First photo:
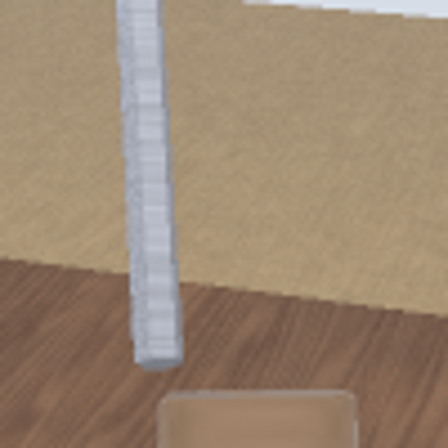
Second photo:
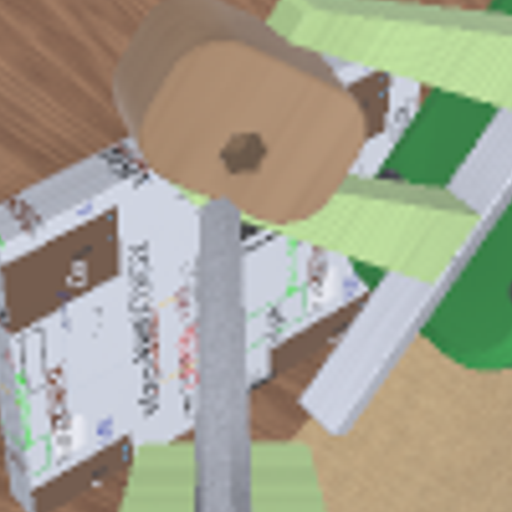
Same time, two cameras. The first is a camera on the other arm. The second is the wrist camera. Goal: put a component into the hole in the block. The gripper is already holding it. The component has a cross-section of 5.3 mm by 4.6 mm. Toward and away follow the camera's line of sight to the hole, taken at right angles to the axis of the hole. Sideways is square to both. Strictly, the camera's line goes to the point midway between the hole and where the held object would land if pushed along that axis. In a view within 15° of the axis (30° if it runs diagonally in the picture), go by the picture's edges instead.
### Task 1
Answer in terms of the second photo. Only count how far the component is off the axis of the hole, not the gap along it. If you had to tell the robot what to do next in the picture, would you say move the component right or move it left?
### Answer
I'd say move it right.

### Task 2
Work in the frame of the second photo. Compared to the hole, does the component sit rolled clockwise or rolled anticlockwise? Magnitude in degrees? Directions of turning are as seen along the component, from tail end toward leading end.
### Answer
Can't tell exactly from this view: somewhere between 3° clockwise and 30° anticlockwise. A closer look or another angle would help.

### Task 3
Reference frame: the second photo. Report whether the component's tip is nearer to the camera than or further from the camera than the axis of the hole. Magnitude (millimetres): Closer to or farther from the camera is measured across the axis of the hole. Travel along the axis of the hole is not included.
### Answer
3.9 mm further

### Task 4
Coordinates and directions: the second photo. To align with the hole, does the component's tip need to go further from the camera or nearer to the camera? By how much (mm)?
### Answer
3.9 mm nearer

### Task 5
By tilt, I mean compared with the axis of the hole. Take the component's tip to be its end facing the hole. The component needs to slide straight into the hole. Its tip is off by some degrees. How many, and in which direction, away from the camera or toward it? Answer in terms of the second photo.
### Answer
12 degrees, away from the camera.

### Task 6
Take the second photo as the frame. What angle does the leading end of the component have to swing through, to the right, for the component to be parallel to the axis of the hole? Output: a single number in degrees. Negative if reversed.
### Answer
-10

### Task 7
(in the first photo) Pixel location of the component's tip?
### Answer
x=159, y=363

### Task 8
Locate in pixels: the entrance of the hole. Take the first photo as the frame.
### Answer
x=230, y=393

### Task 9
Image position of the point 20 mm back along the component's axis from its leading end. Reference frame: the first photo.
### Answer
x=149, y=185

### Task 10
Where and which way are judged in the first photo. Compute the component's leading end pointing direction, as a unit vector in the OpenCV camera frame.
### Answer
[0.07, 0.96, -0.26]

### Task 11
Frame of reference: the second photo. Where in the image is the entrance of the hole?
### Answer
x=244, y=154

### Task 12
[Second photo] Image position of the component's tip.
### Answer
x=219, y=215

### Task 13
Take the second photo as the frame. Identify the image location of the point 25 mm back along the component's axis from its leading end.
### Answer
x=220, y=307

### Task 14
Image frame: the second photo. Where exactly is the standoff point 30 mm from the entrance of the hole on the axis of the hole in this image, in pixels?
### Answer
x=317, y=277

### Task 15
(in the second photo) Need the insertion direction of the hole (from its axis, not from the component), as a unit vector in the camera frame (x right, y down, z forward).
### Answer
[-0.27, -0.50, 0.82]

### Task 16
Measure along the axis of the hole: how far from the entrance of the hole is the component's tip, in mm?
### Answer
3.2 mm

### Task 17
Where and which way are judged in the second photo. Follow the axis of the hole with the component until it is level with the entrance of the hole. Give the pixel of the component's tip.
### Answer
x=213, y=203

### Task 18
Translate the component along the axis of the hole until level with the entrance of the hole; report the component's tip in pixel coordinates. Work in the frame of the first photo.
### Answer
x=159, y=394

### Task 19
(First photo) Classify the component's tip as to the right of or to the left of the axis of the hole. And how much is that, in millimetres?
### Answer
7.4 mm left

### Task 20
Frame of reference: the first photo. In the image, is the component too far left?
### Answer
Yes
